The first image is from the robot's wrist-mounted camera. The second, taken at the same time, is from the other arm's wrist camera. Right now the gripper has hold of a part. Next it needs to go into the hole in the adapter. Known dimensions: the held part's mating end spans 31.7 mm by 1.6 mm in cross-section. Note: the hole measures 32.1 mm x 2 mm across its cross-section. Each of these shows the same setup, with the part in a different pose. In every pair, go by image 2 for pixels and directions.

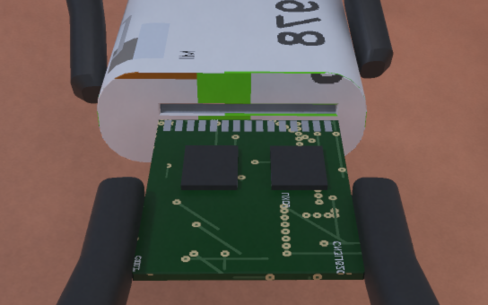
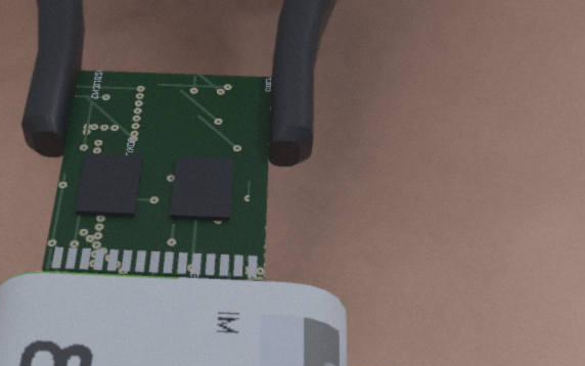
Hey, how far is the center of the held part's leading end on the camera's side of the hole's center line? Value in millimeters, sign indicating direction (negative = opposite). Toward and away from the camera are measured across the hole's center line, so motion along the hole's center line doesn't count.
0
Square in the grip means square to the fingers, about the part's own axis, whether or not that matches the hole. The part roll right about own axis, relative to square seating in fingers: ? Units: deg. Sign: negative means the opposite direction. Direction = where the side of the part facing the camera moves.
0
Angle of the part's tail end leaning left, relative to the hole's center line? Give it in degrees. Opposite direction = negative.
0
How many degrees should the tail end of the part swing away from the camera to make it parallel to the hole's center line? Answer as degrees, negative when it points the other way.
0
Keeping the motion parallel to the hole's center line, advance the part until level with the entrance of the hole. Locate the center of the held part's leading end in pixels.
[149, 305]

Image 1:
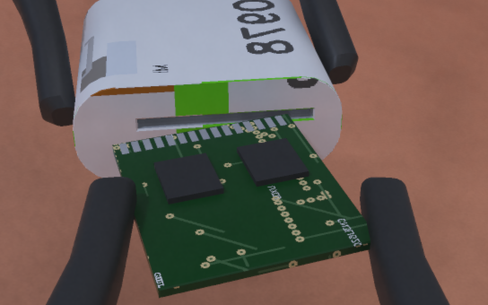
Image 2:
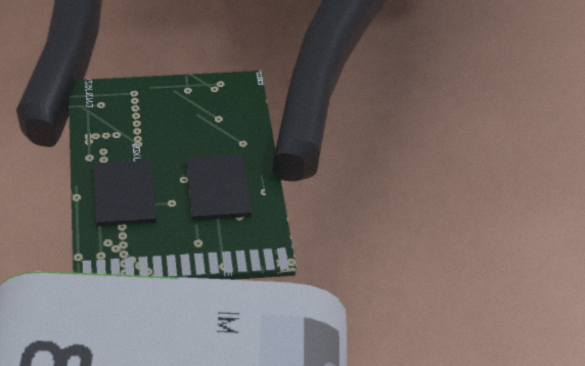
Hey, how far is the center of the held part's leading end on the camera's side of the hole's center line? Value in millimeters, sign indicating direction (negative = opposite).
1
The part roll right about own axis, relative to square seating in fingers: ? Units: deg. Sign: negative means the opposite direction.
2
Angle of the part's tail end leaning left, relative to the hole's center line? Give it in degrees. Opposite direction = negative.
9
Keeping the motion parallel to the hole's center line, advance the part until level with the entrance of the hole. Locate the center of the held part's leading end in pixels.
[183, 306]

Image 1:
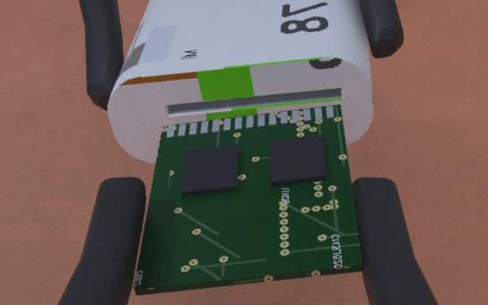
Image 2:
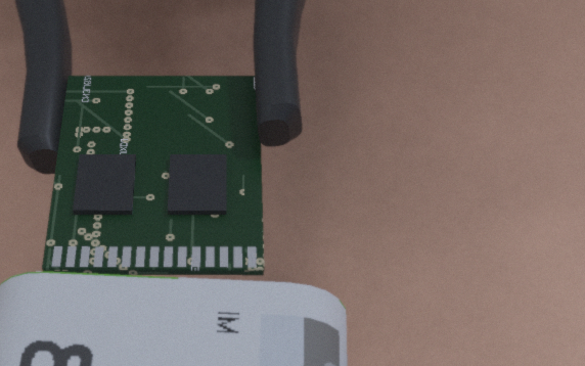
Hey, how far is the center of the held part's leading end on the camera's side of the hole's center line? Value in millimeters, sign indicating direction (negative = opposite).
0
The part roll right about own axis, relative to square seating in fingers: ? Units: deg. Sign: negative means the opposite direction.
9
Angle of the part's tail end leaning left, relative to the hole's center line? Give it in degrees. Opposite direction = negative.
3
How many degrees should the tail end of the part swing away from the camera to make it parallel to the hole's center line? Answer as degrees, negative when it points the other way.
-2
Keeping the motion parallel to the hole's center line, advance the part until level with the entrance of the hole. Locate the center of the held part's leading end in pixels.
[149, 305]

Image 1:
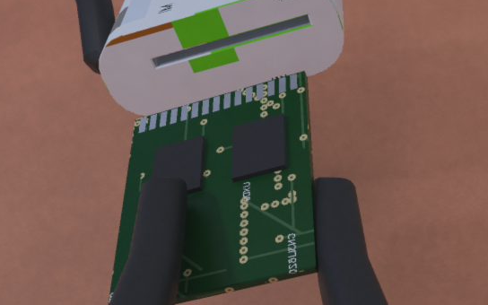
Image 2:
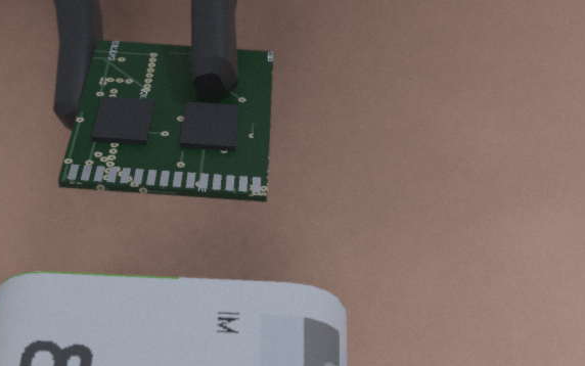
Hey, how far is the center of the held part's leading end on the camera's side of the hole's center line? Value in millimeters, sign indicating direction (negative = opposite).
0
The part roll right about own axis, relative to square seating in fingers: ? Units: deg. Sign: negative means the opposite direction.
22
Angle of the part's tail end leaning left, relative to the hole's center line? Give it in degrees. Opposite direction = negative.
-2
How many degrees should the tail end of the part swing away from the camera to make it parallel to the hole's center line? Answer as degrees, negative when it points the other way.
-11
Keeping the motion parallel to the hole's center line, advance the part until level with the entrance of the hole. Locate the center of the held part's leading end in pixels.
[149, 305]

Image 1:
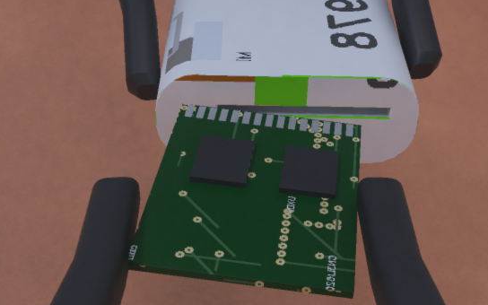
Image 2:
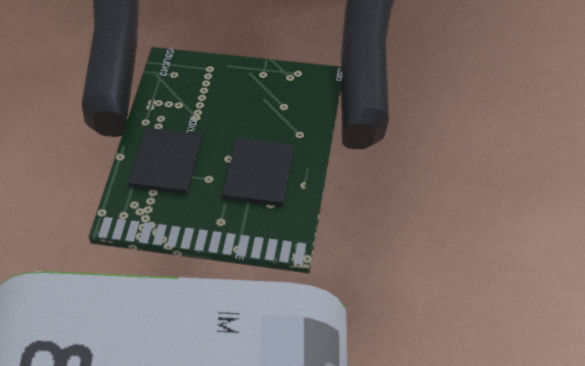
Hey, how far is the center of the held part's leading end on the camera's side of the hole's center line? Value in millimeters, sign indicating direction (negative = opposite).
4
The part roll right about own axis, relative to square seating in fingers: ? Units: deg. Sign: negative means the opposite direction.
-3
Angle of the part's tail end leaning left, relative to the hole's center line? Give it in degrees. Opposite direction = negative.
-8
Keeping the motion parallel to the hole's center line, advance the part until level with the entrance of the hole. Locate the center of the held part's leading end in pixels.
[194, 295]
